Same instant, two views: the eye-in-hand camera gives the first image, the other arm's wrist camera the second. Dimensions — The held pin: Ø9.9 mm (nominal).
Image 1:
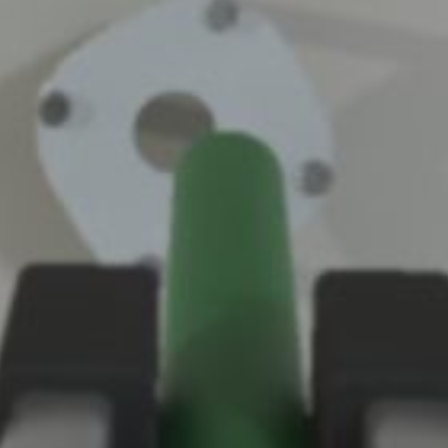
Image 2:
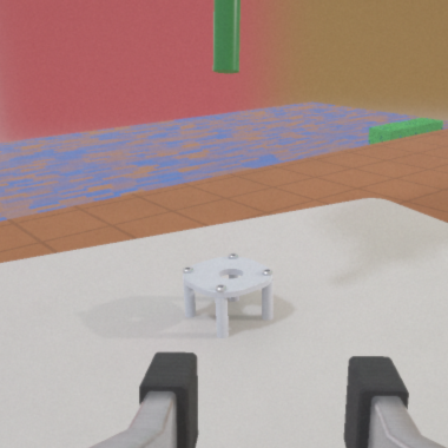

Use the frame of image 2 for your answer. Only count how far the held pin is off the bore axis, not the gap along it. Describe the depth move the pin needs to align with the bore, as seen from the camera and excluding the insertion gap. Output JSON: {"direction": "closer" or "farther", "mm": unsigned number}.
{"direction": "farther", "mm": 3.4}
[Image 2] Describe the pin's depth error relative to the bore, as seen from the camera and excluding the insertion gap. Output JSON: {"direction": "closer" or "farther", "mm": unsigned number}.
{"direction": "closer", "mm": 3.4}
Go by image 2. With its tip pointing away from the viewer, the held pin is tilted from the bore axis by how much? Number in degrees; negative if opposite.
-13
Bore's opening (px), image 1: (175, 132)
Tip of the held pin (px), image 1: (228, 183)
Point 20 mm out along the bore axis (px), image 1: (184, 148)
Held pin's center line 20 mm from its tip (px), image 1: (230, 271)
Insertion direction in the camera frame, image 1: [-0.07, -0.04, 1.00]
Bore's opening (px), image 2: (231, 273)
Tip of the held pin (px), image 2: (226, 71)
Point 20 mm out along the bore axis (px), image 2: (229, 230)
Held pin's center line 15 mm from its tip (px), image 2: (226, 29)
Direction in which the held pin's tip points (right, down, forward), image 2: [-0.03, 0.98, 0.19]
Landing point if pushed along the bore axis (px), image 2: (232, 276)
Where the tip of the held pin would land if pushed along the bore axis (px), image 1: (174, 106)
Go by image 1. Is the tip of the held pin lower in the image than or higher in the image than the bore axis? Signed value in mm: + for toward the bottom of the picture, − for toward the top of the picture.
-3.5
